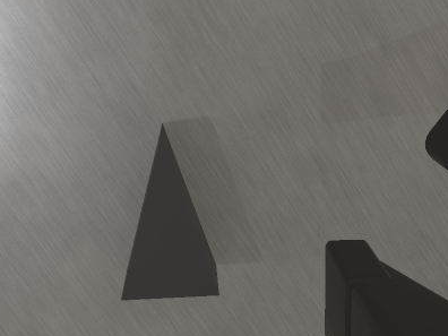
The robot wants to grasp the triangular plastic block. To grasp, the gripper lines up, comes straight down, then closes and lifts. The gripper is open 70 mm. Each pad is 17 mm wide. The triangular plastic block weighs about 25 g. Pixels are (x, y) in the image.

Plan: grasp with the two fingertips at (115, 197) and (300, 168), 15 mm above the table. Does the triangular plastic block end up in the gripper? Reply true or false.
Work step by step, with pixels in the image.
Way in: clear.
The fingers overlap it by 10 mm from their tips.
Width at the pads: 17 mm
Once gripped, the pads press on it about 15° from head-on.
Weight: about 25 g
Center of mass: (167, 232), 18 mm horizontally from the middle of where it's gripped
The pads can hold that.
Answer: true
